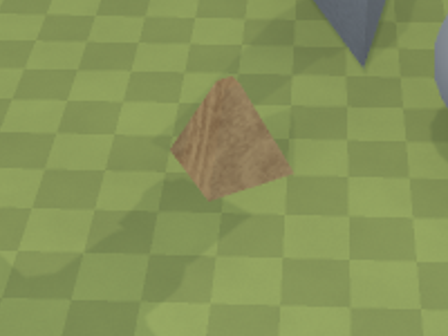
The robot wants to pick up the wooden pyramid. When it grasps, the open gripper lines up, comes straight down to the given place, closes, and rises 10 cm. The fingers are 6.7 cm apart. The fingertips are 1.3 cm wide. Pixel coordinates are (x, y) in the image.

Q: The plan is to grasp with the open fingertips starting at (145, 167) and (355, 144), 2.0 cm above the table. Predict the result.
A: The fingers miss it, and close on air.
